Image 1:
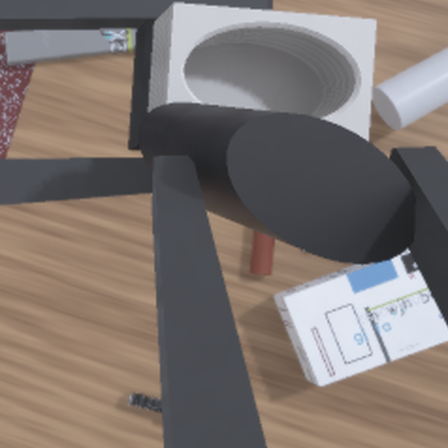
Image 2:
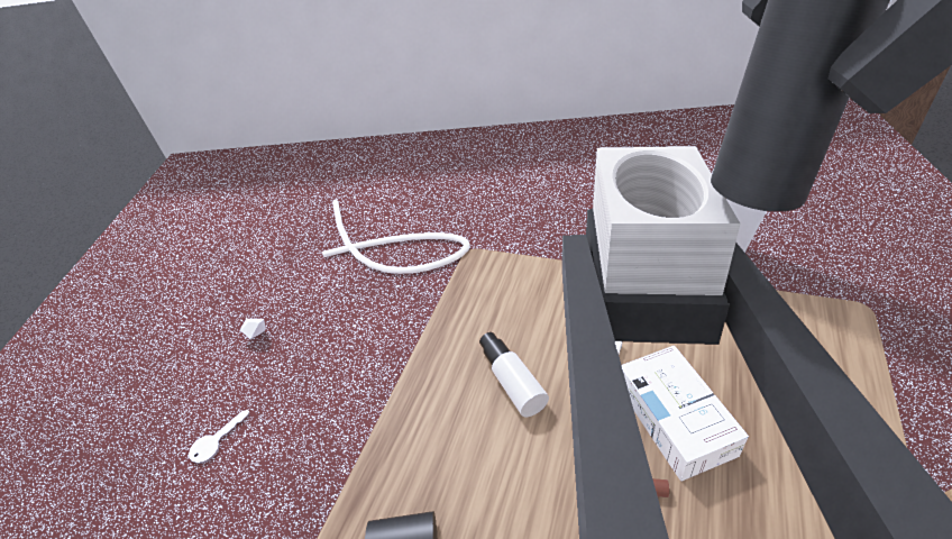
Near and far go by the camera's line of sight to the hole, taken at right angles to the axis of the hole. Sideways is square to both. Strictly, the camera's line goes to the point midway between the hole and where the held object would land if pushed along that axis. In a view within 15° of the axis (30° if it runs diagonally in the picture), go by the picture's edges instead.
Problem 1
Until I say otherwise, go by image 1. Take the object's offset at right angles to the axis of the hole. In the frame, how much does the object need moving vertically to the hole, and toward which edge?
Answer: 13 mm, toward the top edge

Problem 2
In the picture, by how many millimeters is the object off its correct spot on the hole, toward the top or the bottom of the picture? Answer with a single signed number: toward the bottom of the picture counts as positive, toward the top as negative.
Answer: +13 mm

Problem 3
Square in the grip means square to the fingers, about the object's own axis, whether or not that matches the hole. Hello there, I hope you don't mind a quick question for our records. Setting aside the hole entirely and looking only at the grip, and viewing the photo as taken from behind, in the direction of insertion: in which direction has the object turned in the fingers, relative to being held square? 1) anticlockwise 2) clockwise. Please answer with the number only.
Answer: 2

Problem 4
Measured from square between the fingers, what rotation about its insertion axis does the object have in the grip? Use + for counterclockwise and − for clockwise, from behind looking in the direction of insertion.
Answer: -30°

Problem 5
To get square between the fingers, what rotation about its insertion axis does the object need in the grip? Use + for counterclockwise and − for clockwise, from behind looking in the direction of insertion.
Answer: 30°

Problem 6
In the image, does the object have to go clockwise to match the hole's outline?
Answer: No.

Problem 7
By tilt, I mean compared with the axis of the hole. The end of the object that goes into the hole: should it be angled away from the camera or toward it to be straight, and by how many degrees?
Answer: Away from the camera, 4°

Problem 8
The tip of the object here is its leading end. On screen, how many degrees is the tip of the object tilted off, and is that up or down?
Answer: 11°, up

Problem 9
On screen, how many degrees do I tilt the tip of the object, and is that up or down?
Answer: 11°, down

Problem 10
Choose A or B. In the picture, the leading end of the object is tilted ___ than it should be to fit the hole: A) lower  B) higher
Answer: B

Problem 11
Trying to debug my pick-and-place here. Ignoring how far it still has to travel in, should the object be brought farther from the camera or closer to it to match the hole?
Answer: Farther

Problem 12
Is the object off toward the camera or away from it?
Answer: toward
